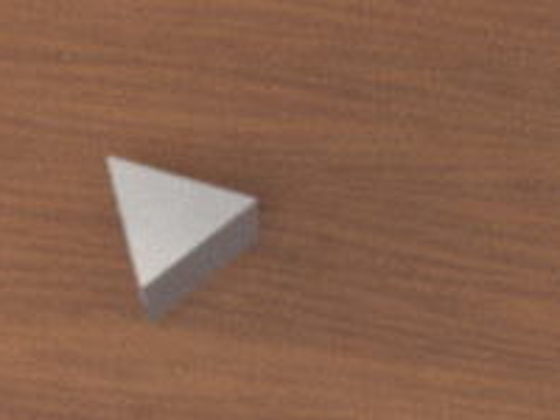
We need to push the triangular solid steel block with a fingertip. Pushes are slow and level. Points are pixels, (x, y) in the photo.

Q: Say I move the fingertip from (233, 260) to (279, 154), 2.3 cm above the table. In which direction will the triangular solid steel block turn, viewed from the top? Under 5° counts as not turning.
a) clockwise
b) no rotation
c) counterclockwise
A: c
